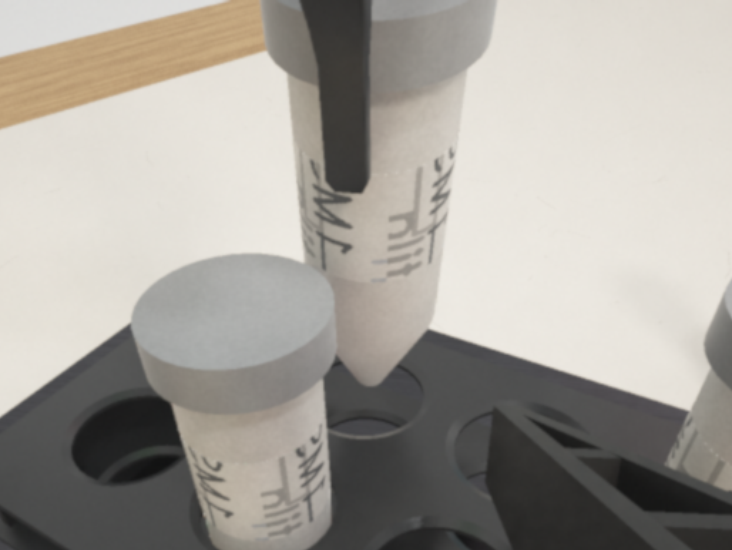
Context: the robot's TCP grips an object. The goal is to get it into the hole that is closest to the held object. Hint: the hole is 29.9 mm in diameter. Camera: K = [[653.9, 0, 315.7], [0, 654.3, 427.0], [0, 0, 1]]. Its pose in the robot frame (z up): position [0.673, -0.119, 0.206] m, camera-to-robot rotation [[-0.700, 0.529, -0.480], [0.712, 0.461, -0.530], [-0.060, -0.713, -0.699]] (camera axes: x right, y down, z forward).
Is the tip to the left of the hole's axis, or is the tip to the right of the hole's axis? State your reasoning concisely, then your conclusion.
Tip at (370,375), hole at (364,390)
Gap along the axis ≈ 3.8 mm
Pushed straight in, it lands at (370,386)
Its miss has a component of 6.0 px to the right
Scale that way ≈ 3.96 px/mm
Offset = 6.0 / 3.96 = 1.5 mm
Final answer: right

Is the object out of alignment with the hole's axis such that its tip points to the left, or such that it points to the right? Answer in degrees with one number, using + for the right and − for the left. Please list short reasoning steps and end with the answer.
Tip at (370,375)
50 mm back along its center line: (373,208)
If it were straight, that would be at (369,179)
The difference has a component of 3.4 px to the right
At about 5.24 px/mm, that's 3.4 / 5.24 = 0.6 mm
Its top leans asin(0.6 / 50) = 1° that way, so its tip points to the left
Final answer: -1

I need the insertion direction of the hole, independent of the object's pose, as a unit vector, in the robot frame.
[0.00, 0.00, -1.00]

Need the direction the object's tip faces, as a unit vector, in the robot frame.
[-0.14, -0.14, -0.98]

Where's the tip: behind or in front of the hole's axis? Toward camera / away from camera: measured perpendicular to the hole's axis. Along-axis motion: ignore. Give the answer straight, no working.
behind

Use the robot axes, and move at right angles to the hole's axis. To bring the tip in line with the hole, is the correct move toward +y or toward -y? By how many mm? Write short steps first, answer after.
Move to the right ≈ -1.5 mm, along [-0.66, 0.75, 0.00]
Move away from the viewer ≈ -1.6 mm, along [-0.75, -0.66, 0.00]
y: -1.5 × 0.75 + -1.6 × -0.66 = -0.1 mm
Final answer: -y, 0.1 mm

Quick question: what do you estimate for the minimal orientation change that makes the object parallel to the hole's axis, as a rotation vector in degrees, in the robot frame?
[8, -8, 0]

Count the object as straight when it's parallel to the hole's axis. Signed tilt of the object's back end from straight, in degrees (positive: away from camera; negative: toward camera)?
-12°

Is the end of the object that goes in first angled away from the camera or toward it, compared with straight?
away

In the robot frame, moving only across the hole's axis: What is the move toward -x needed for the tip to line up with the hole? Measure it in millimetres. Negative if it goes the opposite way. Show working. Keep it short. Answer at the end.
Move to the right ≈ -1.5 mm, along [-0.66, 0.75, 0.00]
Move away from the viewer ≈ -1.6 mm, along [-0.75, -0.66, 0.00]
x: -1.5 × -0.66 + -1.6 × -0.75 = 2.2 mm
Final answer: -2.2
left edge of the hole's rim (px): (305,391)
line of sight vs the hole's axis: 49°
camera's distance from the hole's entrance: 16.6 cm
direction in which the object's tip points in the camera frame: [0.06, 0.56, 0.83]
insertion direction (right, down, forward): [0.06, 0.71, 0.70]
